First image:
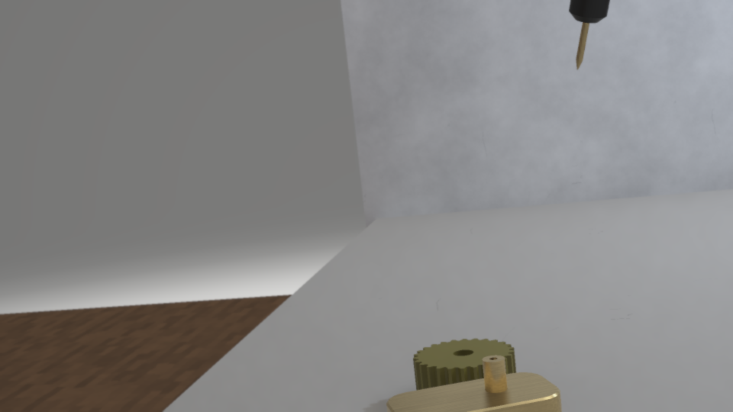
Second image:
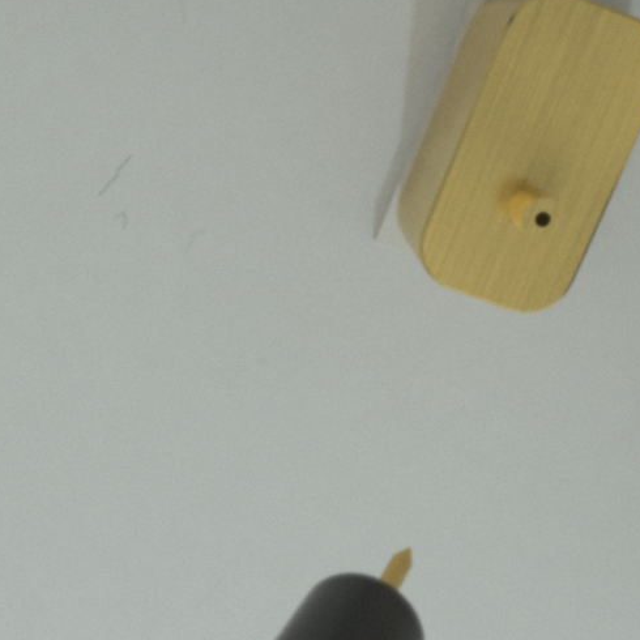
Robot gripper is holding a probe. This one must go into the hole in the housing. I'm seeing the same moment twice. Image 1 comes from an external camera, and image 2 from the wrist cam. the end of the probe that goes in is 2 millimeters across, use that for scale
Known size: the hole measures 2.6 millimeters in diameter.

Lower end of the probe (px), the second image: [409, 548]
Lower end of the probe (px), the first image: [577, 69]
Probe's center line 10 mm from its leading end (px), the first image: [583, 35]
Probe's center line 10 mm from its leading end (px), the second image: [381, 596]
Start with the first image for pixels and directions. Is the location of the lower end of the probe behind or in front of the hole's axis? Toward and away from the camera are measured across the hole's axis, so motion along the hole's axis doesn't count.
In front
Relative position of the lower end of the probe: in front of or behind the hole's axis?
In front
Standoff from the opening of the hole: 88.9 mm
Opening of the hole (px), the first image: [493, 358]
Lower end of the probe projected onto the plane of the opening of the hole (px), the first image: [601, 369]
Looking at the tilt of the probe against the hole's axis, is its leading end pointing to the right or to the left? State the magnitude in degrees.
13° left
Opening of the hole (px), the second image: [542, 219]
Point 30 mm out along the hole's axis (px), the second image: [597, 262]
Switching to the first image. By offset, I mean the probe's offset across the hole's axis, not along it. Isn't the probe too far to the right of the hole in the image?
Yes
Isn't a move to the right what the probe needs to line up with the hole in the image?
No
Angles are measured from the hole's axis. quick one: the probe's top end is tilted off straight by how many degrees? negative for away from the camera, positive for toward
+18°
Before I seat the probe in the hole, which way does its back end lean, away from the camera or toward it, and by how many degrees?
Toward the camera, by 18 degrees.
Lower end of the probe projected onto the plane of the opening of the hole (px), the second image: [333, 299]
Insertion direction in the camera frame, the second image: [0.00, -0.27, 0.96]
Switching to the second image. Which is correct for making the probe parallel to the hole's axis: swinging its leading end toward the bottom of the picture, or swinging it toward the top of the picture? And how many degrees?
1° up
